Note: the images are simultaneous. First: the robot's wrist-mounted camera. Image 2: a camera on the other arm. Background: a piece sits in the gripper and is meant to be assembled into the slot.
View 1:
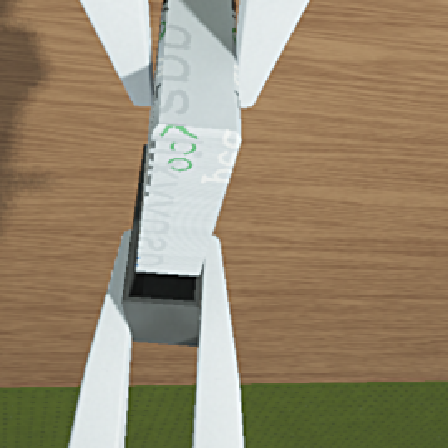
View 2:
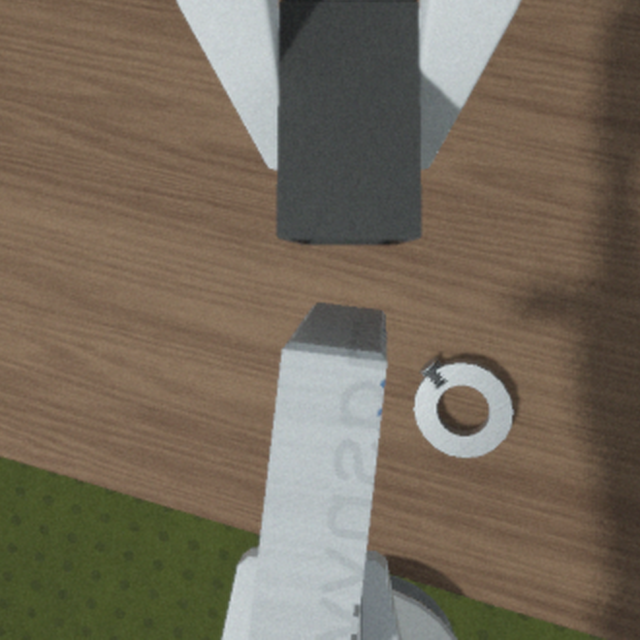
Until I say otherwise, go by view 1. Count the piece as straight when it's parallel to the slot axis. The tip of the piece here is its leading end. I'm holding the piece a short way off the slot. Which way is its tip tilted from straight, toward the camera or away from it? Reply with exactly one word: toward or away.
toward

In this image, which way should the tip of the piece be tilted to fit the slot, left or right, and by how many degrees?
Right, 7 degrees

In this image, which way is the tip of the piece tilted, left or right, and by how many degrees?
Left, 7 degrees

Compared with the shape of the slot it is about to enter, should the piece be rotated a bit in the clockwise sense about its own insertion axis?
Yes

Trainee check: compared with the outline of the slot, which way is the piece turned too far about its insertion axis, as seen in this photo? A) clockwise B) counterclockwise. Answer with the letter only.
B
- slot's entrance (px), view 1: x=169, y=218
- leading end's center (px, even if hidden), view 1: x=171, y=197
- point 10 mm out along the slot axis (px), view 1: x=168, y=201
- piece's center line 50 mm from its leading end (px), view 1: x=197, y=51
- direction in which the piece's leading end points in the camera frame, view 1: [-0.11, 0.65, 0.76]
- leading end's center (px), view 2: x=343, y=323
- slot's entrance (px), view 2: x=349, y=242
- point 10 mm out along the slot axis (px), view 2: x=349, y=305
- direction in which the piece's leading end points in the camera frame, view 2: [0.11, -0.99, 0.04]
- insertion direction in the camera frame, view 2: [0.00, -0.99, 0.12]
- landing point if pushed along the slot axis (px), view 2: x=343, y=242
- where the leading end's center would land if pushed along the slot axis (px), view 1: x=172, y=220
